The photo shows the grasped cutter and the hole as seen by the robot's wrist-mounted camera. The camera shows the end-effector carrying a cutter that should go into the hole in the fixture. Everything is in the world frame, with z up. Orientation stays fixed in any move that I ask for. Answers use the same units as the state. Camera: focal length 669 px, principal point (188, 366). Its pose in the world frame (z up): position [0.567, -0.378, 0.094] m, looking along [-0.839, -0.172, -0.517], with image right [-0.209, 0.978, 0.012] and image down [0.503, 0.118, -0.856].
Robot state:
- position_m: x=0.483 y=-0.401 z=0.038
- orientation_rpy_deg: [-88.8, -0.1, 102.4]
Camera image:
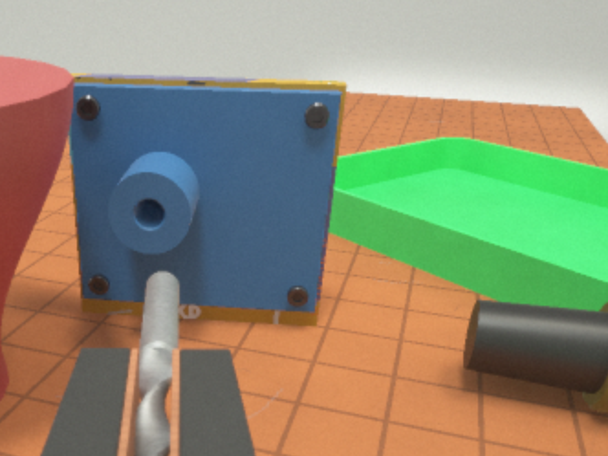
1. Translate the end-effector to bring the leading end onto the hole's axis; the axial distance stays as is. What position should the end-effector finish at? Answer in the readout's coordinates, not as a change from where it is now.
x=0.484 y=-0.410 z=0.041
